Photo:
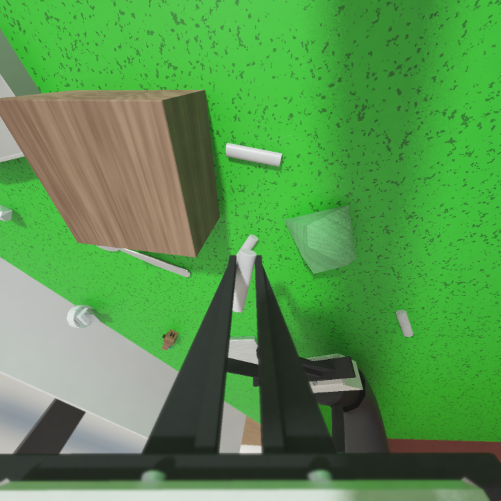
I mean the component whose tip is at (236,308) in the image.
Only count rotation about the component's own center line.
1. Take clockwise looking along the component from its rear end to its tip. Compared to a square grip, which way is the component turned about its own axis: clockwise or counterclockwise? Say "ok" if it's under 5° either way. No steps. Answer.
clockwise
